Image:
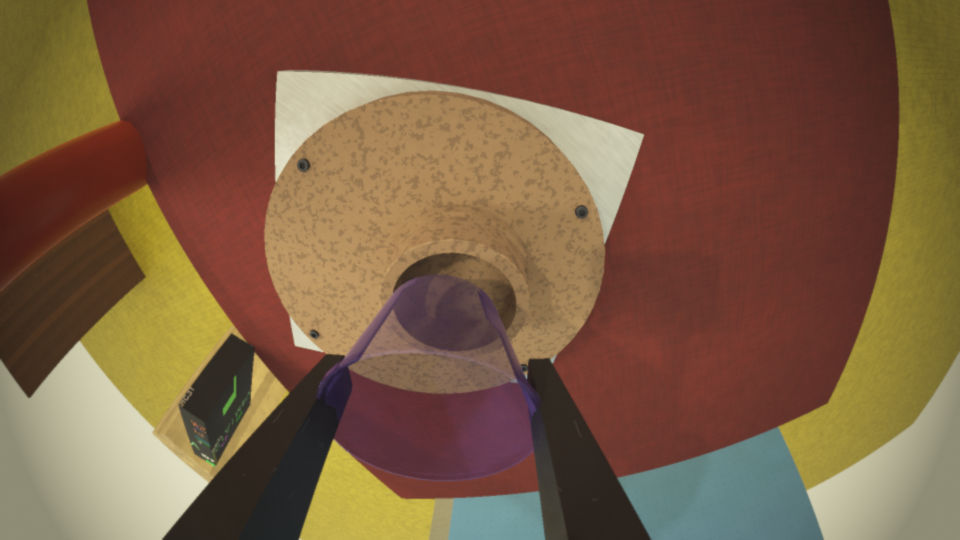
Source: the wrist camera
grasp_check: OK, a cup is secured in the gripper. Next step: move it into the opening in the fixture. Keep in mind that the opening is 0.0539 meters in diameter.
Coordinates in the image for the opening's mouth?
(453, 307)
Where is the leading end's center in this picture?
(441, 322)
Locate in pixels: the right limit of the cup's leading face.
(497, 328)
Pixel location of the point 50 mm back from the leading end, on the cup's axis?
(429, 425)
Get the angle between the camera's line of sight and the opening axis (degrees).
39 degrees
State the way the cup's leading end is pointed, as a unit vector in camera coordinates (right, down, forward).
[-0.01, -0.52, 0.86]
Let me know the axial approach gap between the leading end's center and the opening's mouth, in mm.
10 mm
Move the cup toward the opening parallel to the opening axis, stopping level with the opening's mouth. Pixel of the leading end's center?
(443, 307)
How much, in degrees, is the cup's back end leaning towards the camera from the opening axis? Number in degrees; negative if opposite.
1
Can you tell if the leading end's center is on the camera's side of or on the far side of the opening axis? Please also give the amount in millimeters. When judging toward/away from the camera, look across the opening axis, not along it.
far side, 1 mm
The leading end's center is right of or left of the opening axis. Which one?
left
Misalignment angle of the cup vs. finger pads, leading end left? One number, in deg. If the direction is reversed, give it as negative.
0
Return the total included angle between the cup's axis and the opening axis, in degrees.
1 degree
